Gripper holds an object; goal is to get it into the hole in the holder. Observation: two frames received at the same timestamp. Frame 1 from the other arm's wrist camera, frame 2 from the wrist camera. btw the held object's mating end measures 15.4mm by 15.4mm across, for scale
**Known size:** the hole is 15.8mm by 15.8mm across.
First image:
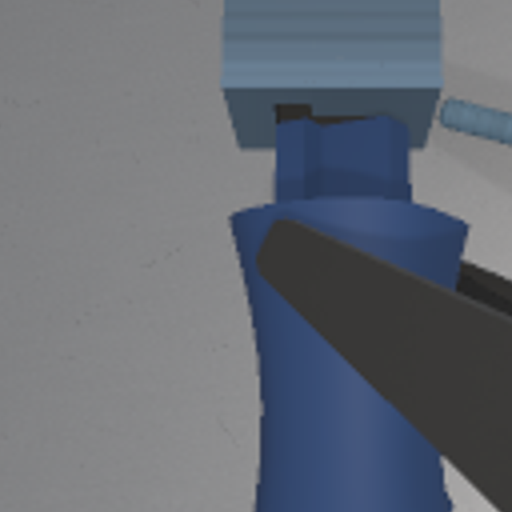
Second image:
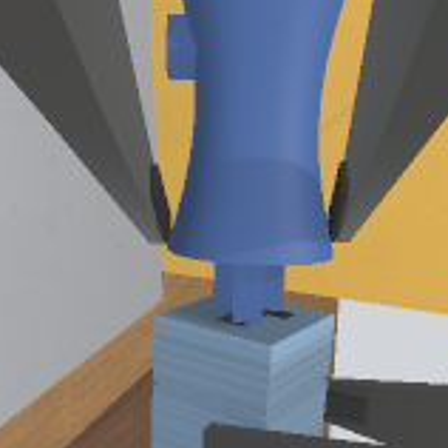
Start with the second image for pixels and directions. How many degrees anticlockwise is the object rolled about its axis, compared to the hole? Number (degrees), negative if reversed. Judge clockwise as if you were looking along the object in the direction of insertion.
31
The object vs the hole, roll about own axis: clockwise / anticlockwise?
anticlockwise
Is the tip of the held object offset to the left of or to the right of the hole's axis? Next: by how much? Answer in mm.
left, 0.1 mm
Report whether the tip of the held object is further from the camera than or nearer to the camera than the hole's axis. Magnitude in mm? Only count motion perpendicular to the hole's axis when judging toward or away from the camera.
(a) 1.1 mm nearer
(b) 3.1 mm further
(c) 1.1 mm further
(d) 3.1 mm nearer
d
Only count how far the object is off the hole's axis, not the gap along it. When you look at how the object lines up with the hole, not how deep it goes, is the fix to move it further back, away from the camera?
Yes
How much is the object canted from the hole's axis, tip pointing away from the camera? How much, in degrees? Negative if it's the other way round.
-1
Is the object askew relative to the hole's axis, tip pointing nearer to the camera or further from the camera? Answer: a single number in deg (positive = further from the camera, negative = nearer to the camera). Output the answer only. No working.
-1
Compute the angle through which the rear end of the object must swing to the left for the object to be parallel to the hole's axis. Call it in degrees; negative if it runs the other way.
-1
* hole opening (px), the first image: (331, 122)
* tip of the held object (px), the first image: (351, 128)
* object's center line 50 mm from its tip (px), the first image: (352, 500)
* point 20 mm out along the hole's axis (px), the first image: (331, 260)
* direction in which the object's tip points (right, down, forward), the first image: [0.00, -0.97, 0.26]
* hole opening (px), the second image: (247, 314)
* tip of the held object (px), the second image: (247, 313)
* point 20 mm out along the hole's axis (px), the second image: (254, 223)
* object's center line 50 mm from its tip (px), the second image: (259, 61)
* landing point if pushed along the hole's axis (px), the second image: (247, 318)
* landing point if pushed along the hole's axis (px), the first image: (351, 119)
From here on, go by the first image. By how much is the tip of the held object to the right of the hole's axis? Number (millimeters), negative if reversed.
2.7
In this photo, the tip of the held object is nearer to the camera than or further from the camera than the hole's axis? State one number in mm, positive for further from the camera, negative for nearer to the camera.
-1.5
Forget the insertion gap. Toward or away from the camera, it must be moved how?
Away from the camera
